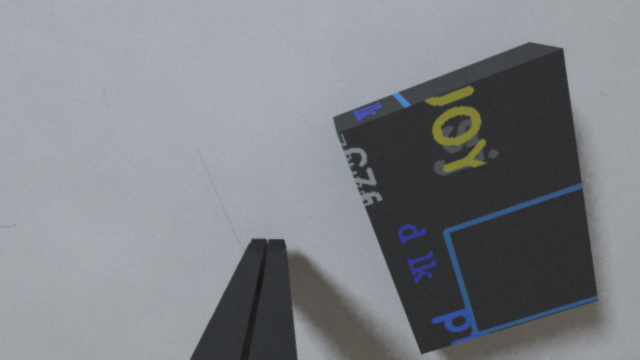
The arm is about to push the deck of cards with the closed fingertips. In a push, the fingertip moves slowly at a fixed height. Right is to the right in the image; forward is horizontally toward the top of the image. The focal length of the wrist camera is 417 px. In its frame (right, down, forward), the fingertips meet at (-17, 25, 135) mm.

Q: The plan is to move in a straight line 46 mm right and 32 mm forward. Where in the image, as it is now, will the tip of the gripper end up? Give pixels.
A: (418, 160)

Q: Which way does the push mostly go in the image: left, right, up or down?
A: right

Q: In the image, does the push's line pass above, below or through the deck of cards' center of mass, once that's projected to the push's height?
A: Above it

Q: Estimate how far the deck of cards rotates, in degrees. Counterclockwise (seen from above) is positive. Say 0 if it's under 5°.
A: -28

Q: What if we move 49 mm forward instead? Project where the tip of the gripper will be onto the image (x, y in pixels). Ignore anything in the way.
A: (259, 107)

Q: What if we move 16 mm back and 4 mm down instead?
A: (271, 288)
